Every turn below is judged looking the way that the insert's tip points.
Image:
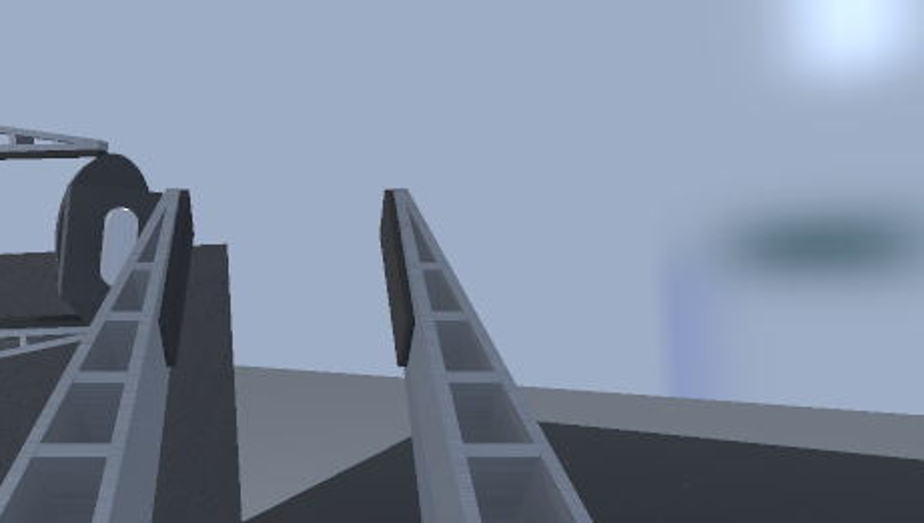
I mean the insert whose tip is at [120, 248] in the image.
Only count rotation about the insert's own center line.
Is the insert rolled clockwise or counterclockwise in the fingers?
Counterclockwise
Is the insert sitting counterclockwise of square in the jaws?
Yes
